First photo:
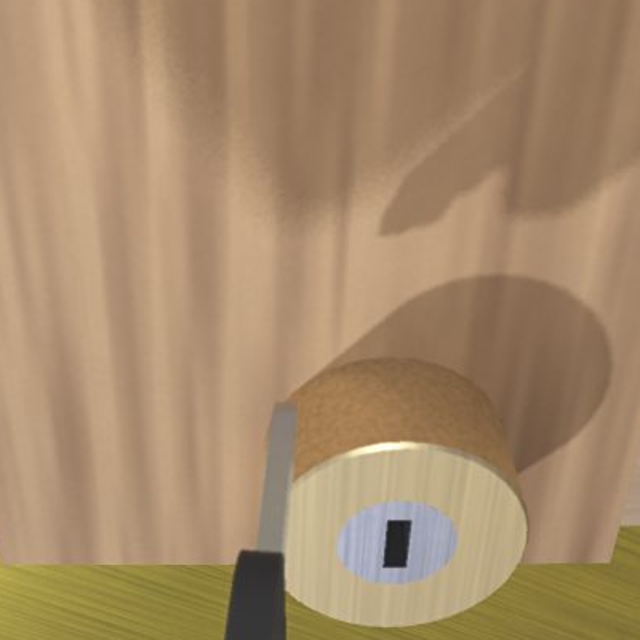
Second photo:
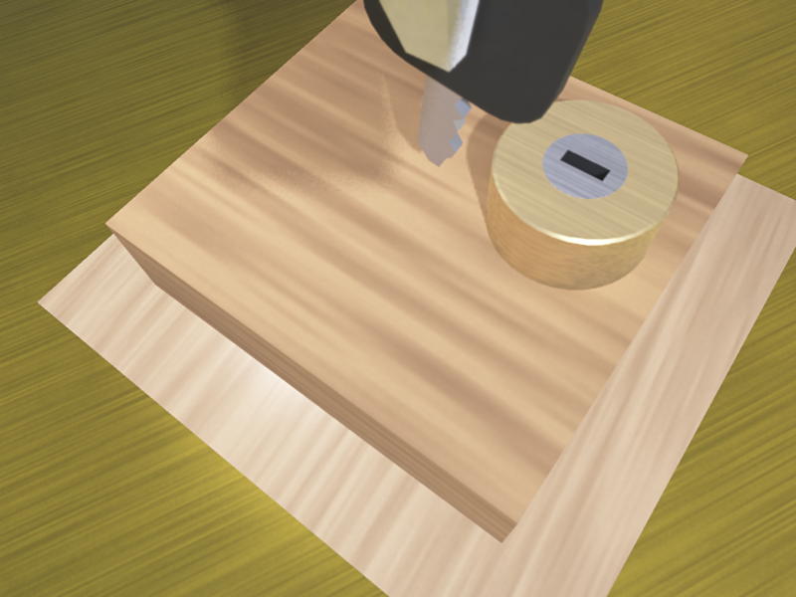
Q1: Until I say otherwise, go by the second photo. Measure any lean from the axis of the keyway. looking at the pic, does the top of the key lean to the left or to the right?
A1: right
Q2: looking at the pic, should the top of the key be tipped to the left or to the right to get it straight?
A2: left
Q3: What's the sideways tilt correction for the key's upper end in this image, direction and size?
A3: Left, 7.2°
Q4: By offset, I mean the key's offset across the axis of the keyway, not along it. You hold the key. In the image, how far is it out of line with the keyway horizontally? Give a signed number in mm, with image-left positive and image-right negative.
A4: +22 mm
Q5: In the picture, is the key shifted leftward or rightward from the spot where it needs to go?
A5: It's shifted leftward.
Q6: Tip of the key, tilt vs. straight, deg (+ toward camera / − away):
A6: -9.8°
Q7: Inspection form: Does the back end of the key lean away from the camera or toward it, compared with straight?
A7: The back end leans 9.8° toward the camera.
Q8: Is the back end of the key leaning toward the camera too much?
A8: Yes
